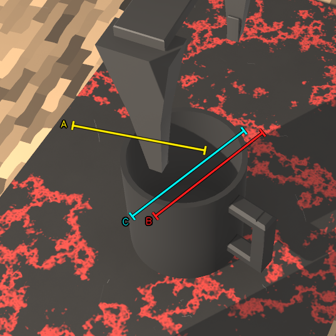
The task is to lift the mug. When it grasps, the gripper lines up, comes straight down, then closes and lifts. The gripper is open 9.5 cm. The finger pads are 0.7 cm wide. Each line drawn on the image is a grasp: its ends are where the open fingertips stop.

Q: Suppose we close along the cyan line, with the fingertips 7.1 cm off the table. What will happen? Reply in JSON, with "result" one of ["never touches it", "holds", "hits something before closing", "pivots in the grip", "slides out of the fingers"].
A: {"result": "holds"}
